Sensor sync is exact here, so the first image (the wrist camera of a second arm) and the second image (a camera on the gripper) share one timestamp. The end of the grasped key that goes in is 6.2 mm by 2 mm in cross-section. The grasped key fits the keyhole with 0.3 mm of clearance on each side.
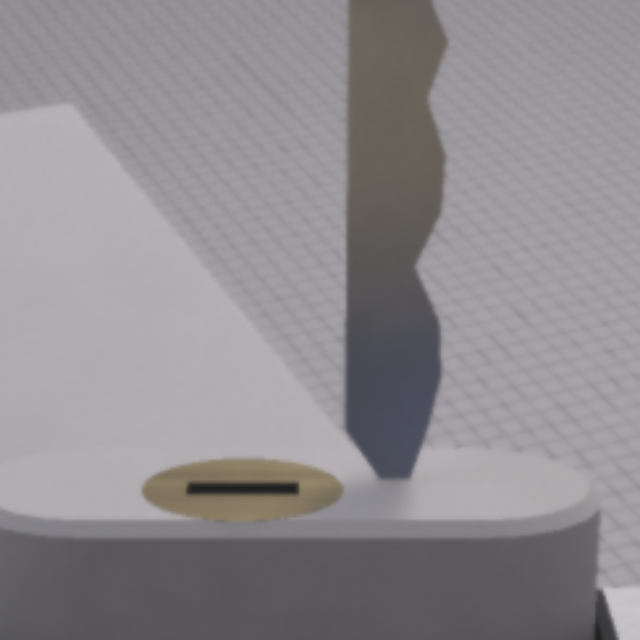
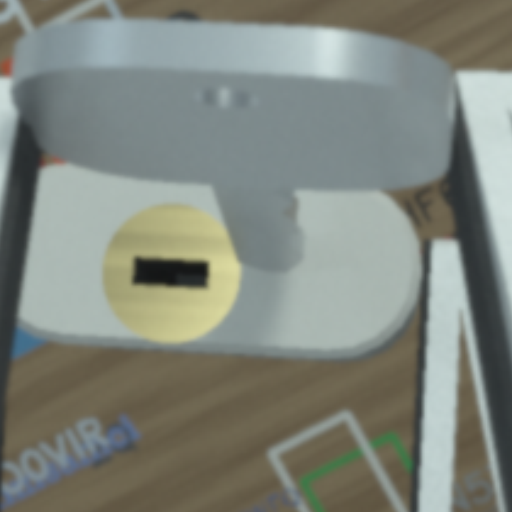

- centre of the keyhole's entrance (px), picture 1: [242, 489]
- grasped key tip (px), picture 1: [394, 476]
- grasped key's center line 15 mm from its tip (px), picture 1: [397, 228]
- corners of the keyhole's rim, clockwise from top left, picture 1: [187, 482], [298, 482], [298, 495], [185, 495]
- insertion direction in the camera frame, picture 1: [0.00, 0.94, 0.34]
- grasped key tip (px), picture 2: [276, 261]
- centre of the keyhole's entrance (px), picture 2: [170, 272]
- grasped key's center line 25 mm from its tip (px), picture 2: [258, 191]
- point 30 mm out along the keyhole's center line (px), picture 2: [120, 251]
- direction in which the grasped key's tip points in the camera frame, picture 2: [0.04, 0.30, 0.95]
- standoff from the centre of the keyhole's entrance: 0 mm
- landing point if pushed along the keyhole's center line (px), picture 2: [276, 261]
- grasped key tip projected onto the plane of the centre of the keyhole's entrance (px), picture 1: [394, 481]
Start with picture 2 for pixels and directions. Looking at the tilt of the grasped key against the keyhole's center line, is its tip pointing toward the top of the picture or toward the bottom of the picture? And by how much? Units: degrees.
9 degrees down
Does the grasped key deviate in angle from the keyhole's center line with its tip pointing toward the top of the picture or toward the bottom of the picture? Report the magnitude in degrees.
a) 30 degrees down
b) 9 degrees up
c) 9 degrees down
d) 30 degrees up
c
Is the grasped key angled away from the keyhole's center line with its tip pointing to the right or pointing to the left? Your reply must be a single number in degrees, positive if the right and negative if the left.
-1
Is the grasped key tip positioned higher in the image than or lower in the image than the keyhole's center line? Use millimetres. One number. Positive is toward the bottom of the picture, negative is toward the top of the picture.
-1
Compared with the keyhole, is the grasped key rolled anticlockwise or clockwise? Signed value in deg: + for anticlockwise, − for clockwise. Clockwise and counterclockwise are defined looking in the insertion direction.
0
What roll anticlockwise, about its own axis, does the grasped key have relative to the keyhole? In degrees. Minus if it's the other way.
0
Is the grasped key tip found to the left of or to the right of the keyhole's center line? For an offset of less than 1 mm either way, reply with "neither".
right
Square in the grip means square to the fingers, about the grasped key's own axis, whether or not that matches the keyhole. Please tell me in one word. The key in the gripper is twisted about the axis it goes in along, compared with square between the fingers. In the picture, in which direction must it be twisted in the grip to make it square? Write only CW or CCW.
CCW
